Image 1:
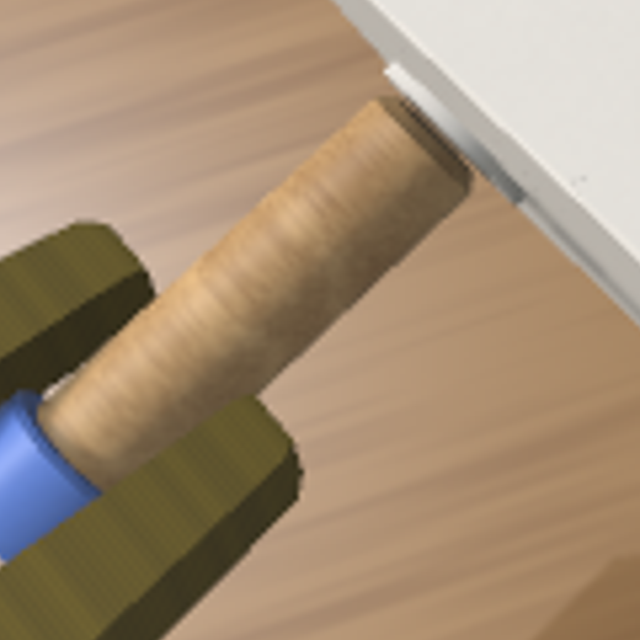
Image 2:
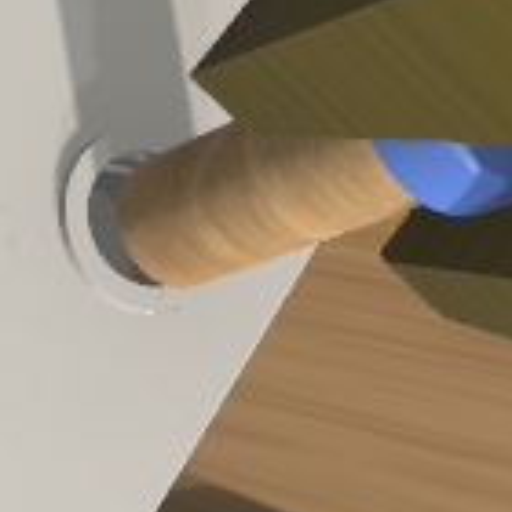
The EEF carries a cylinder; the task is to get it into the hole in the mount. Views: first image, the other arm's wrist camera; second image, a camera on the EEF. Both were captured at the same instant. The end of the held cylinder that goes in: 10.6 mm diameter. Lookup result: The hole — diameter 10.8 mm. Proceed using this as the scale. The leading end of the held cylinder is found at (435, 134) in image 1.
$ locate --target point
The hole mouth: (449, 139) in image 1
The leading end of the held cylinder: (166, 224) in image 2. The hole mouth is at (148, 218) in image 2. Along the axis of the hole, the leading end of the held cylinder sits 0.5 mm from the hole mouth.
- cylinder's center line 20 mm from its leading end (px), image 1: (228, 327)
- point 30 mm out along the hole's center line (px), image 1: (129, 437)
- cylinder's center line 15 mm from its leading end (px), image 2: (281, 178)
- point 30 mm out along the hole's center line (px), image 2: (367, 133)
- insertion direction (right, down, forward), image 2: [-0.43, 0.28, 0.86]
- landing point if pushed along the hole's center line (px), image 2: (162, 225)
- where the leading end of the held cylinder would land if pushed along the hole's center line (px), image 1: (440, 130)
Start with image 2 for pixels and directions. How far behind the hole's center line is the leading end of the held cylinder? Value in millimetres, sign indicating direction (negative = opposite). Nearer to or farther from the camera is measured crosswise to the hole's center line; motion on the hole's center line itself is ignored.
1
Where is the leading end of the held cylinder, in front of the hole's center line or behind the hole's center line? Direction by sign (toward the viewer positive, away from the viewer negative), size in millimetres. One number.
-1
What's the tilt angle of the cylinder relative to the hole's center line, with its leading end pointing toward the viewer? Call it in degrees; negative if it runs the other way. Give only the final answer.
5
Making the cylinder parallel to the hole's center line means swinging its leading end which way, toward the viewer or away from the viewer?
away
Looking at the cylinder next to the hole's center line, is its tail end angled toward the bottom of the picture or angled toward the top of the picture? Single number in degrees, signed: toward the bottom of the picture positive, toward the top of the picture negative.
-1
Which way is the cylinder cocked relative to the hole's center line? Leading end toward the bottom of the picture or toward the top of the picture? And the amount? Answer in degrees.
1° down
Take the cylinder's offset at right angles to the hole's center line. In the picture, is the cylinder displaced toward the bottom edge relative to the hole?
Yes
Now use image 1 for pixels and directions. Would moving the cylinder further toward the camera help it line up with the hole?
Yes
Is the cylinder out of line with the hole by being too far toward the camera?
No
